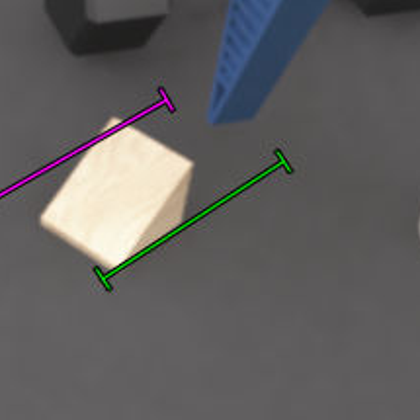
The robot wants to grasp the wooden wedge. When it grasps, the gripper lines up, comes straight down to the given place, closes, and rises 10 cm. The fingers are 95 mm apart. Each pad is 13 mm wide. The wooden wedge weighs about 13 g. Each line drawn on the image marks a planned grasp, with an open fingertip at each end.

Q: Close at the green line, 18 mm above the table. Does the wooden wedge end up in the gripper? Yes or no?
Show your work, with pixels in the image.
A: Open fingertips: (102, 278) and (283, 161)
Way in: clear.
Between the pads: nothing. They close 5 mm to the side of it.
Answer: No
